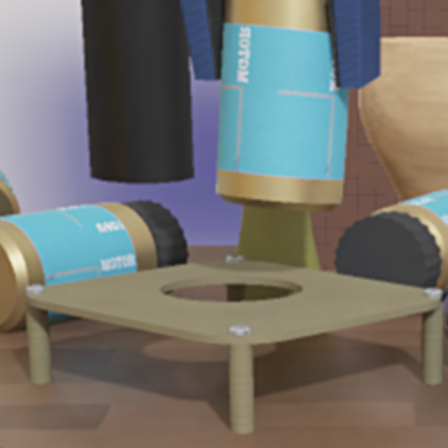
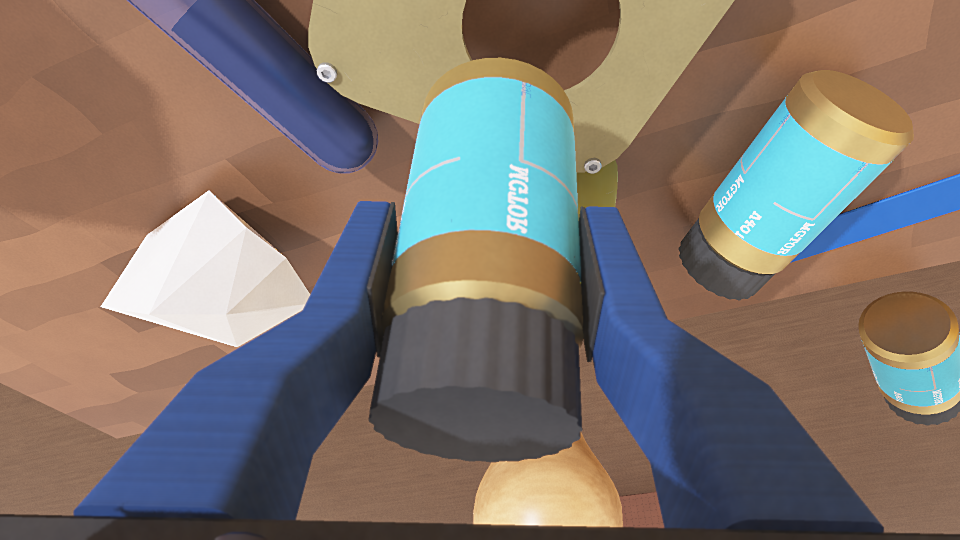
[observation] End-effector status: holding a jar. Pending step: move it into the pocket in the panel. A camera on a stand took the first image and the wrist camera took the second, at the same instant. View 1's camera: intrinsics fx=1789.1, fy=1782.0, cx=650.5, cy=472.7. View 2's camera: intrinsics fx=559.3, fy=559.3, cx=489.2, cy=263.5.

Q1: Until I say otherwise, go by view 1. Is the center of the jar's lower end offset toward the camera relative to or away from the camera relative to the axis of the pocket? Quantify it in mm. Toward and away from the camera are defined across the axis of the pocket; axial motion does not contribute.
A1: Away, 4 mm
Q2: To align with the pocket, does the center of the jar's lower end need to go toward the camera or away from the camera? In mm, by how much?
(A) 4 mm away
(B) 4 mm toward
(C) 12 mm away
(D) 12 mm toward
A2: B
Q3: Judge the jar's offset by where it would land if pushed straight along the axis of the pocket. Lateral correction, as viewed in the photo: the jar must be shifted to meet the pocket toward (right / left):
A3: Left
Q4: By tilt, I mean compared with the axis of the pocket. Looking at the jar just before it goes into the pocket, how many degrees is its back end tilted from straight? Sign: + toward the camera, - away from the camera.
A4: -4°
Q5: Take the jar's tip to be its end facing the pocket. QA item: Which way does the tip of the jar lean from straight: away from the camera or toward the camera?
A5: The tip leans 4° toward the camera.
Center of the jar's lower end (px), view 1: x=279, y=205
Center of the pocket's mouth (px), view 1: x=231, y=288
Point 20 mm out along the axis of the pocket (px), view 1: x=229, y=206
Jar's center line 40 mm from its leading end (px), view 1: x=288, y=37
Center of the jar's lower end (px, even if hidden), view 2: x=497, y=117
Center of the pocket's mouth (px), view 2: x=540, y=29
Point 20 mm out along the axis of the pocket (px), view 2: x=545, y=79
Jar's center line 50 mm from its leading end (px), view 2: x=481, y=337
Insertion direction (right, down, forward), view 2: [0.01, -0.75, 0.66]
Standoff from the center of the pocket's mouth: 20 mm
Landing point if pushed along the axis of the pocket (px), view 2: x=498, y=67
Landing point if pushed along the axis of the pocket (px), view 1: x=281, y=285
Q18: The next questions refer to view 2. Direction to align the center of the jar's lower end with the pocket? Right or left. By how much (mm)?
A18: Right, 10 mm
